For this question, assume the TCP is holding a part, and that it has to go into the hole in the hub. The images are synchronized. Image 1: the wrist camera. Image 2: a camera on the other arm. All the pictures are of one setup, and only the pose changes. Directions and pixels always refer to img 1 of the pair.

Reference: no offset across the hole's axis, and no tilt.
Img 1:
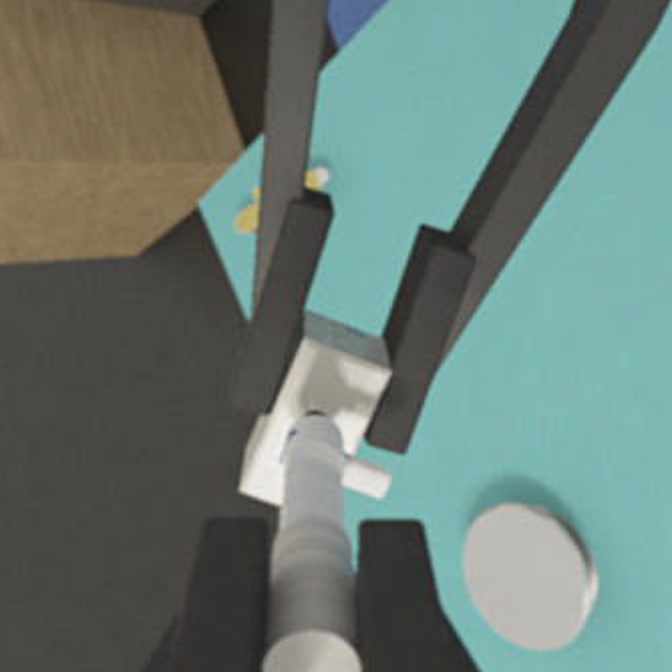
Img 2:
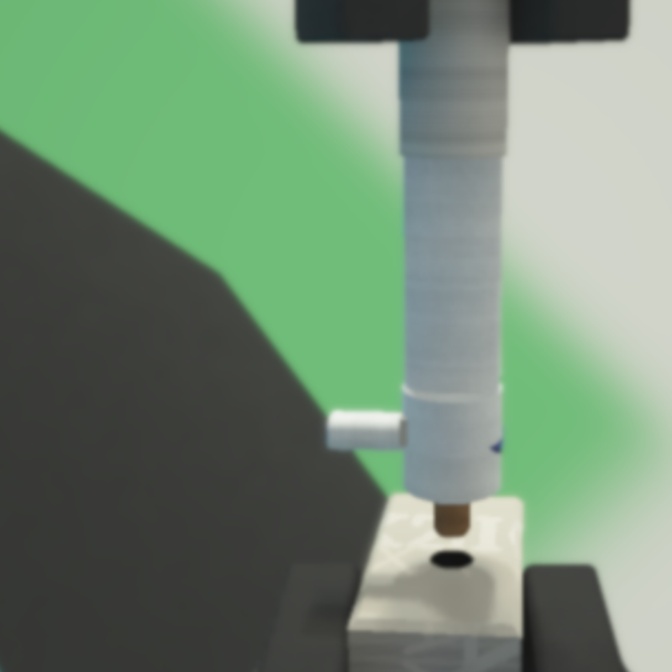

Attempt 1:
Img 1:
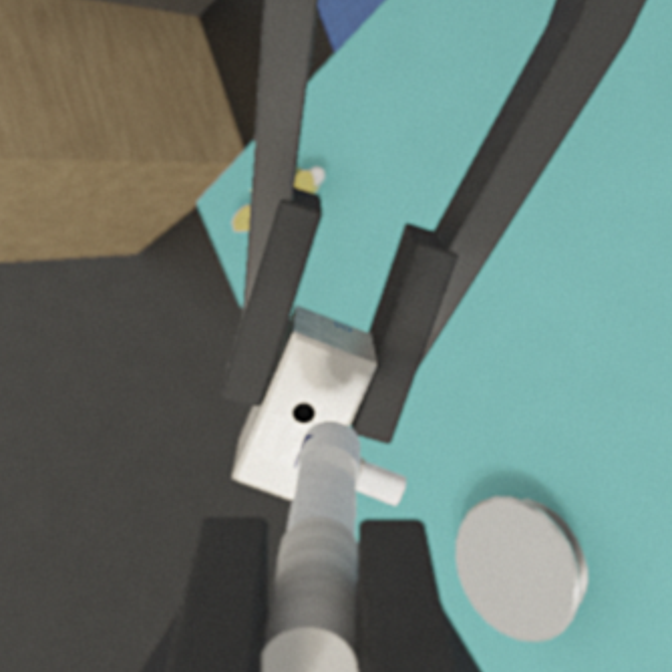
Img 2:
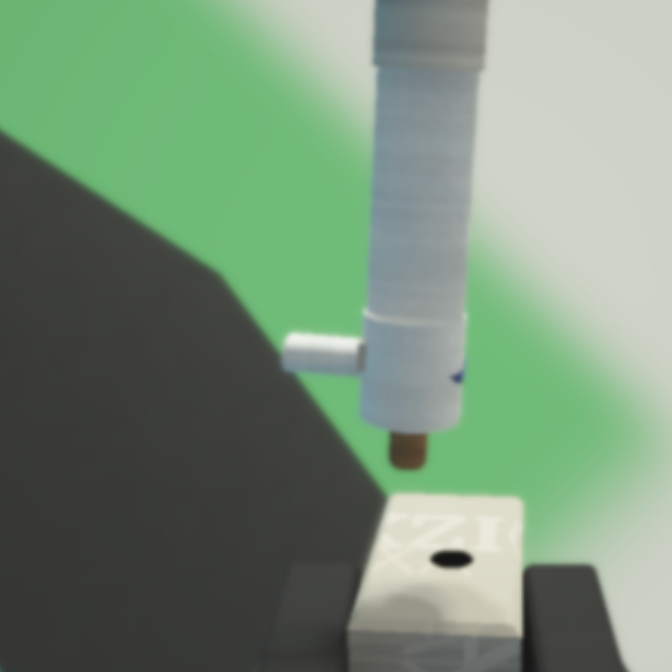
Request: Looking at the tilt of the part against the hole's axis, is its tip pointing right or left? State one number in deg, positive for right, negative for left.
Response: 3
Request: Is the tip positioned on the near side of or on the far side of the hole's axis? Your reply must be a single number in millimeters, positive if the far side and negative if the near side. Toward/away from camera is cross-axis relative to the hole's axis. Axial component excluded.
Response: -1
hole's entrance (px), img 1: (303, 413)
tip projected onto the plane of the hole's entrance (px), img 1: (330, 410)
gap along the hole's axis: 11 mm

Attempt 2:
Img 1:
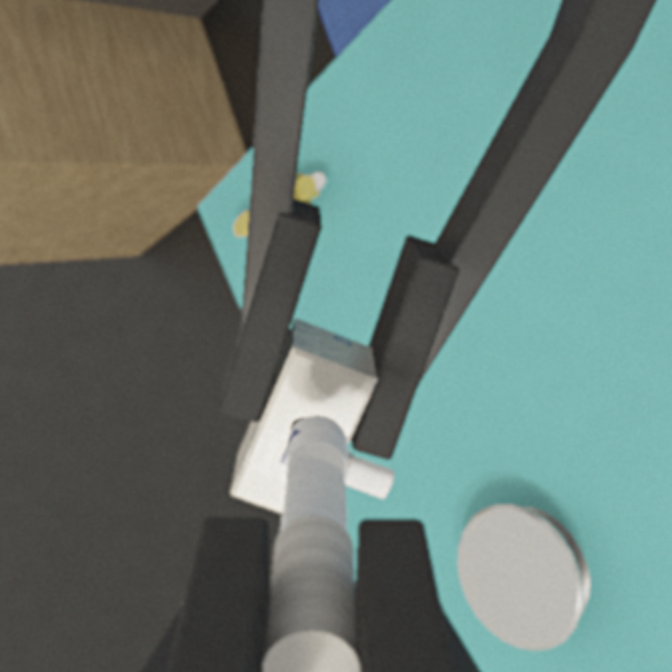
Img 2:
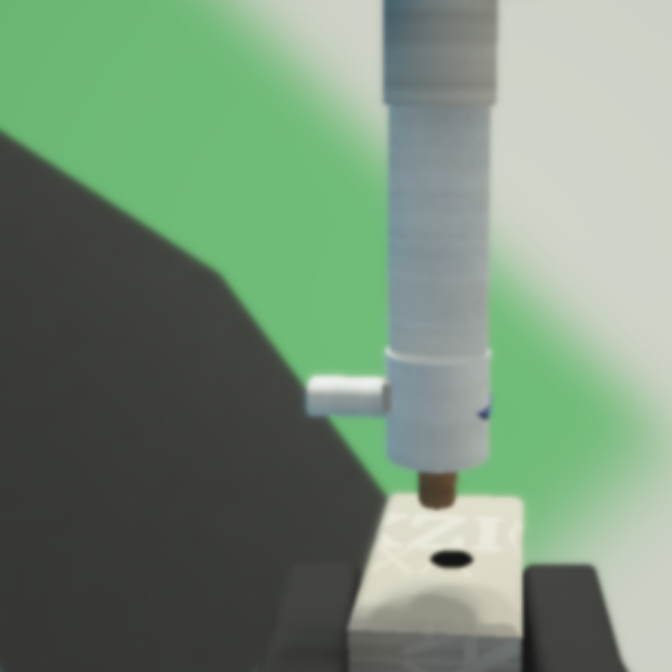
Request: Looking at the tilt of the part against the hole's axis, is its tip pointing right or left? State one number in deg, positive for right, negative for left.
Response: 0
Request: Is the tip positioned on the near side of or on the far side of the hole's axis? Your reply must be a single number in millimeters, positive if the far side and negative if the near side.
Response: -3
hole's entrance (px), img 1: (302, 428)
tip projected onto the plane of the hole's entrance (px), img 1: (317, 411)
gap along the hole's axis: 8 mm

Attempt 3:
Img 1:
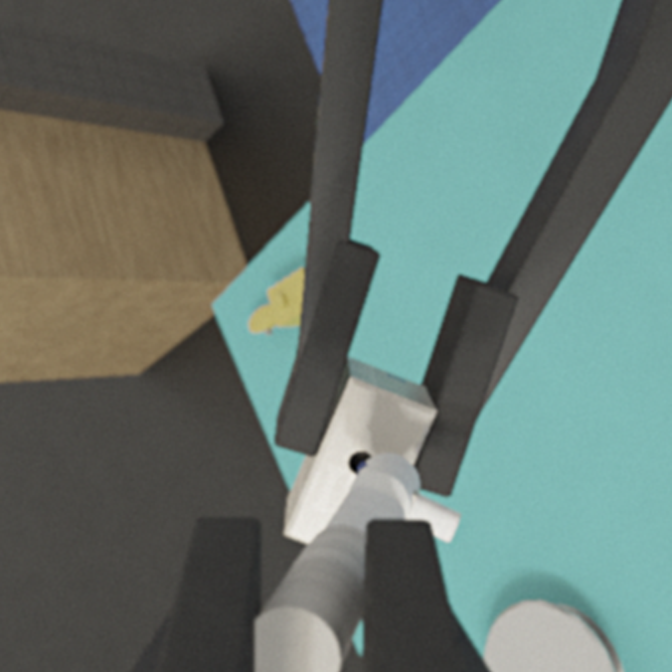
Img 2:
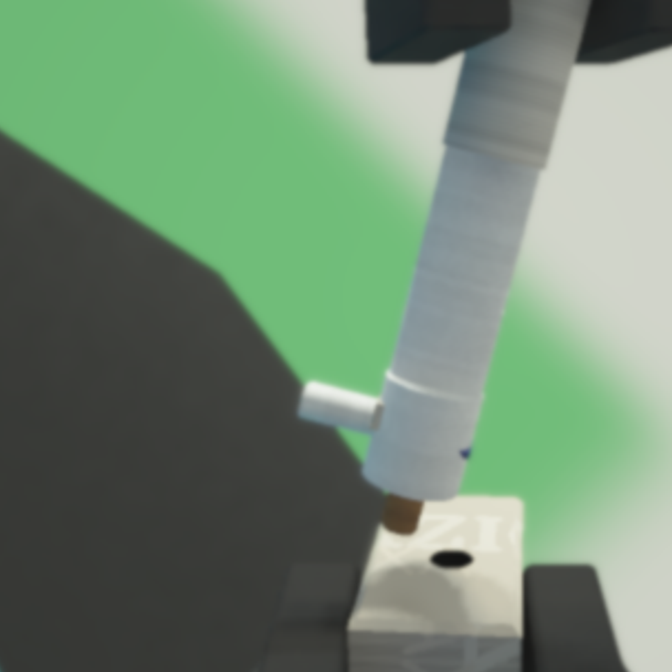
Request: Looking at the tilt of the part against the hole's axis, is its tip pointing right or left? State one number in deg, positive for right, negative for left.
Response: 14
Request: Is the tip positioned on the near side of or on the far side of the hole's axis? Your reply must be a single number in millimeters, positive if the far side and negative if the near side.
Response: 1
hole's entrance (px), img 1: (360, 463)
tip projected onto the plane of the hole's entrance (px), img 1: (393, 465)
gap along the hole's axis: 4 mm
